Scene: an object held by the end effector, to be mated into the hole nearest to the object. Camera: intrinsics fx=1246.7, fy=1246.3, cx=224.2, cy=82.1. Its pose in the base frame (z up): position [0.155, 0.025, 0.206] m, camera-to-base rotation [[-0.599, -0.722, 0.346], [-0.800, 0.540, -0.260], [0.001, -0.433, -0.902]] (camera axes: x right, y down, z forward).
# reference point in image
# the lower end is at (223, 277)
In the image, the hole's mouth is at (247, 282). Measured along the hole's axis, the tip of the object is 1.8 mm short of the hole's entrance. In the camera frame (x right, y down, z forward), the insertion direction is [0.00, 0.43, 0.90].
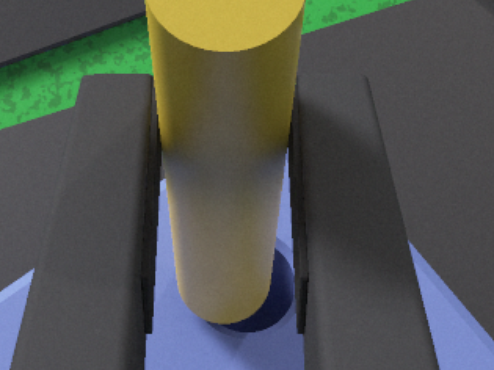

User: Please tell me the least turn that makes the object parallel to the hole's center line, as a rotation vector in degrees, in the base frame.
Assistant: [0, 0, 0]
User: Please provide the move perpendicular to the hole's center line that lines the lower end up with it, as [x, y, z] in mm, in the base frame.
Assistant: [-2.0, -2.4, 0.0]
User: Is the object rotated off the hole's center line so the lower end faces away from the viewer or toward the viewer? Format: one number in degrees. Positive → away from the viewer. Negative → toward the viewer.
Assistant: +0.2
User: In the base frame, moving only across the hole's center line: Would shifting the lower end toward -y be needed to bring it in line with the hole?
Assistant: yes
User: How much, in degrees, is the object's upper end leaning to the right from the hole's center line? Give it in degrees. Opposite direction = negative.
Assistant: +0.1
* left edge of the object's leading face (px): (177, 276)
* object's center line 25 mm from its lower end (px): (224, 214)
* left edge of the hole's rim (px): (198, 281)
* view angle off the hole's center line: 16.5°
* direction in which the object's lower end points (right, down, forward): [0.00, 0.43, 0.90]
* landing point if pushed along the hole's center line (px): (223, 281)
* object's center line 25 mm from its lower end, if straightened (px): (223, 213)
